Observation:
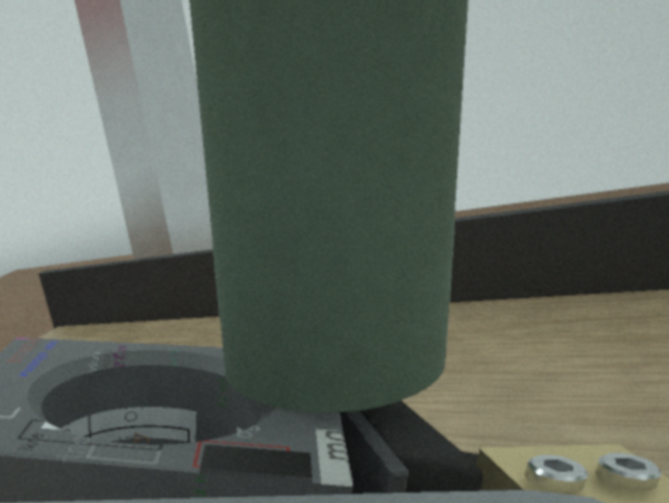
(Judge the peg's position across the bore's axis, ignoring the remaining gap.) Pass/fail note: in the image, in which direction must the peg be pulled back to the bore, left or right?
Left
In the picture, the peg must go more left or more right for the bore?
More left
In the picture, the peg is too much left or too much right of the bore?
Too much right
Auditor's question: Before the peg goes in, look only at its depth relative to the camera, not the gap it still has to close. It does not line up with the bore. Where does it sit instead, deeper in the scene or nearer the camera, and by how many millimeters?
Deeper in the scene, 8.7 mm
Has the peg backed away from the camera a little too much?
Yes
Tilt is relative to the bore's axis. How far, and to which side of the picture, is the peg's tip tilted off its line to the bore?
7.5° to the right
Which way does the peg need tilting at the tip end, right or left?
Left
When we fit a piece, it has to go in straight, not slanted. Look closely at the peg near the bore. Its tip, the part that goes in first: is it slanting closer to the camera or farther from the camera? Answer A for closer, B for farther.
B
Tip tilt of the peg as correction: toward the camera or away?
As correction, the tip should be tilted 5.4° toward the camera.
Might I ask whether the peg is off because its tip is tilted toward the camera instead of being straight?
No
